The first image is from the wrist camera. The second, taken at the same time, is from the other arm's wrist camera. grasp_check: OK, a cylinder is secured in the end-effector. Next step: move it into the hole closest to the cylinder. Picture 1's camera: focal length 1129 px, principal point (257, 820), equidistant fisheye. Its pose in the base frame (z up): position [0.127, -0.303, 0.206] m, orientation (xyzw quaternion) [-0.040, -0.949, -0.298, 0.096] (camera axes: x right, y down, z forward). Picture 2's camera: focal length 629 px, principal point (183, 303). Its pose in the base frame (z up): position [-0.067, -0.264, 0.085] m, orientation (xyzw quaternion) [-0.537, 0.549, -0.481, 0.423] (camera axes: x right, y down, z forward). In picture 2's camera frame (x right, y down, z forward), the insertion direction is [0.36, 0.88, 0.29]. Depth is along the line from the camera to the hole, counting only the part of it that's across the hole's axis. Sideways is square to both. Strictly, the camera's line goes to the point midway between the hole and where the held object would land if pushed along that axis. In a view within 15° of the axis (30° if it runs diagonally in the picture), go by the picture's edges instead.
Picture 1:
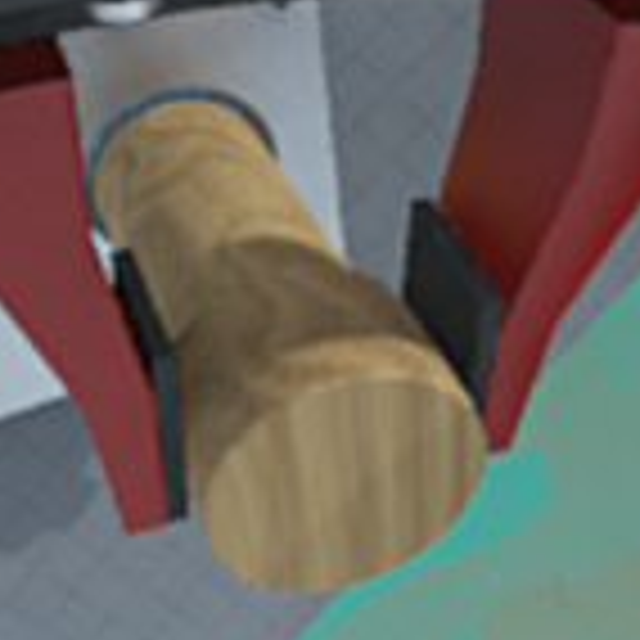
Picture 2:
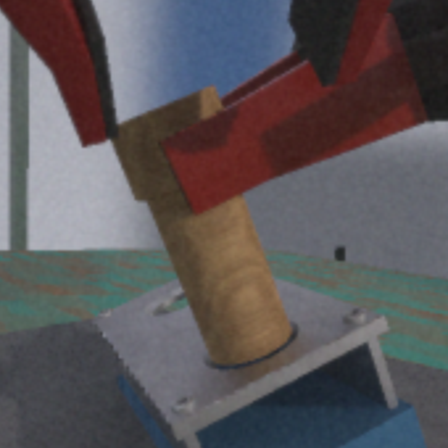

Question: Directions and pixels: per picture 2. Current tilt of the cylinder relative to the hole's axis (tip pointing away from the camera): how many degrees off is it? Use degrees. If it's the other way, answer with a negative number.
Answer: 0
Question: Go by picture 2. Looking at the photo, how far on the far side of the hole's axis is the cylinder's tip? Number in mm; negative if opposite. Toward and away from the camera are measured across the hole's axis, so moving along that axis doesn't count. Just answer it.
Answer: 0.1
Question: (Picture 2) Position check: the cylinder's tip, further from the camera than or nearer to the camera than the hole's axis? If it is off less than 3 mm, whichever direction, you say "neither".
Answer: neither
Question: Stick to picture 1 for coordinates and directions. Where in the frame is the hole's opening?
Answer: (180, 176)
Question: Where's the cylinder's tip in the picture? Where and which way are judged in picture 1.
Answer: (180, 177)
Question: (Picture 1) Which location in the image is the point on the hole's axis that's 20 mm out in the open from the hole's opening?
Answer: (218, 244)
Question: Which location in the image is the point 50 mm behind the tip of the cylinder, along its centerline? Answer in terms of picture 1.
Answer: (292, 381)
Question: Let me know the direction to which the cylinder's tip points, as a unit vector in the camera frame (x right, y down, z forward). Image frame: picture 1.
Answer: [-0.29, -0.83, 0.47]
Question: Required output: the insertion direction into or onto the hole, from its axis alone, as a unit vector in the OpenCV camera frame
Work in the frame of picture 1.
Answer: [-0.29, -0.83, 0.47]
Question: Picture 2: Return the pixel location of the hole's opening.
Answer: (250, 343)
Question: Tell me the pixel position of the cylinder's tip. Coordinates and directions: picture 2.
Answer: (250, 342)
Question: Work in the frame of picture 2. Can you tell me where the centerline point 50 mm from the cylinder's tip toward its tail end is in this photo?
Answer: (186, 175)
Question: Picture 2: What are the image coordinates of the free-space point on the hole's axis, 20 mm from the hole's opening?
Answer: (226, 279)
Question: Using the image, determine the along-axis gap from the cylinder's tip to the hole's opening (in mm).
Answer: 0.2 mm
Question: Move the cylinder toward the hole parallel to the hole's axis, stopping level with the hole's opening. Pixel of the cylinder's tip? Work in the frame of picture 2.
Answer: (250, 343)
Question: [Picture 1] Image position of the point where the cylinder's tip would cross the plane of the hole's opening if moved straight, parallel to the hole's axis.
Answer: (179, 176)
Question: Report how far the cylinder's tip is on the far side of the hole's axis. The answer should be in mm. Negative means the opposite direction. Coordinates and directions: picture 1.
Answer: -0.1
